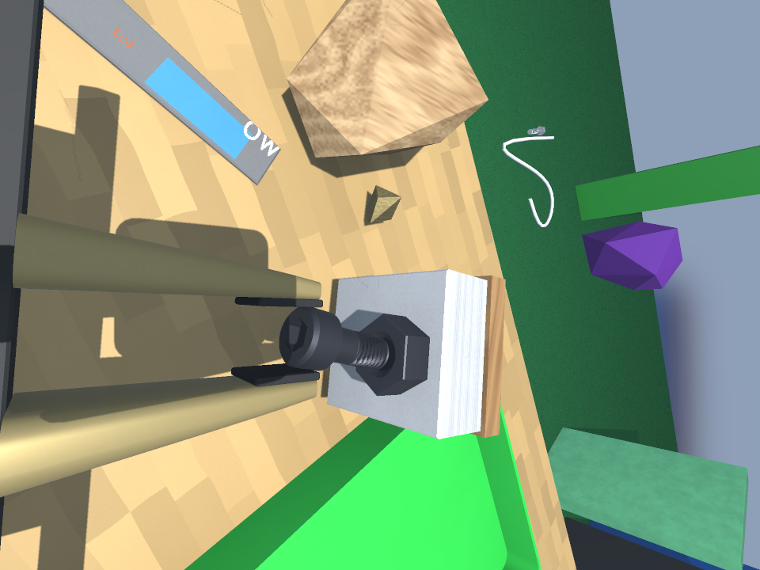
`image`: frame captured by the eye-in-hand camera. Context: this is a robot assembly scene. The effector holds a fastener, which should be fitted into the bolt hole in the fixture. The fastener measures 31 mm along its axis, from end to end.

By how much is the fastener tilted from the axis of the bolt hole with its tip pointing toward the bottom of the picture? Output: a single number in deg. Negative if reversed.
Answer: 7

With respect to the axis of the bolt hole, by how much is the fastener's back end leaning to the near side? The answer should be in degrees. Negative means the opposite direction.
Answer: 6

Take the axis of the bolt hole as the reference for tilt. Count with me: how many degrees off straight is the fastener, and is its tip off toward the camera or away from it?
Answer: 6 degrees, away from the camera.

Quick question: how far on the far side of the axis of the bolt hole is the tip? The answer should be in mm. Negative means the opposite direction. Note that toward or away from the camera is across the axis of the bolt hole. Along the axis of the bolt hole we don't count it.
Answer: 0

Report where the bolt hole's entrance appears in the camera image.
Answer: (379, 354)

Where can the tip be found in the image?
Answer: (377, 353)

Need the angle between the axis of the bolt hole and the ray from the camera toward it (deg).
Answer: 47

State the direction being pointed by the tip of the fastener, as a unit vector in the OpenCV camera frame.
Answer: [0.64, 0.28, 0.71]

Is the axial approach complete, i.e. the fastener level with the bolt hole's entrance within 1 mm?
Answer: Yes

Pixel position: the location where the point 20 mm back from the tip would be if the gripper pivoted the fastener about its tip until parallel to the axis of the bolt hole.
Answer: (323, 351)

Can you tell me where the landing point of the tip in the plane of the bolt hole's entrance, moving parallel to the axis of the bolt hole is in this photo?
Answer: (379, 353)
